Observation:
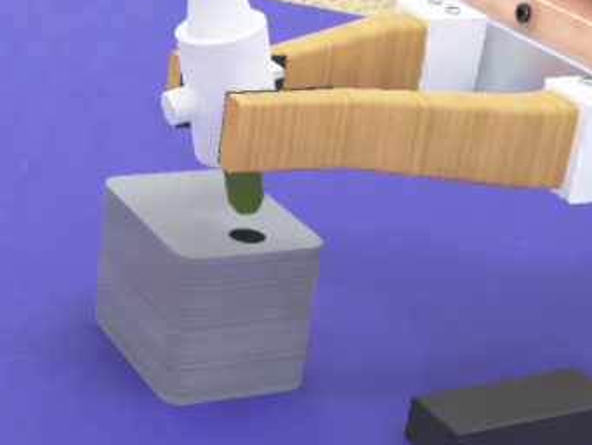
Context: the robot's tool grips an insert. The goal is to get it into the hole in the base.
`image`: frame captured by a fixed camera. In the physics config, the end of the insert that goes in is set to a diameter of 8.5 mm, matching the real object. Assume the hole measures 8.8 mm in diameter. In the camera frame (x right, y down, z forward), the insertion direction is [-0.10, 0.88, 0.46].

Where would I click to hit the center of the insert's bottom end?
(247, 209)
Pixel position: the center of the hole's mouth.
(247, 235)
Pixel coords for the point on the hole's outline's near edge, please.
(246, 243)
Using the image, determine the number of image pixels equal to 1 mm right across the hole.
4.3
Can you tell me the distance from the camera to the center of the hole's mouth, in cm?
35.2 cm
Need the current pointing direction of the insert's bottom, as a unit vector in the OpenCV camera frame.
[0.16, 0.82, 0.55]
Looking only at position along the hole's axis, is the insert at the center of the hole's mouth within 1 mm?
No
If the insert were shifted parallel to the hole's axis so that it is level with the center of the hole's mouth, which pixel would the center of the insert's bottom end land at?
(243, 242)
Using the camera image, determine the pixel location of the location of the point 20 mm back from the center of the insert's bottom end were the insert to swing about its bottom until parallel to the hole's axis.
(258, 125)
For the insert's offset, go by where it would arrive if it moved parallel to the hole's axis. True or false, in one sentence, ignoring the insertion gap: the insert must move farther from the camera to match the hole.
True, it must move farther from the camera.
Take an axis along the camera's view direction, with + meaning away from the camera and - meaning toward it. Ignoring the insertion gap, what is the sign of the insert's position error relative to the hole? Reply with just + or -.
-
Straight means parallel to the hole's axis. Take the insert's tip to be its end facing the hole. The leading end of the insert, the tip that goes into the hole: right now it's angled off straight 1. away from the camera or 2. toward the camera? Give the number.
1
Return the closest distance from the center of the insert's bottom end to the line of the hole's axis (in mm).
4
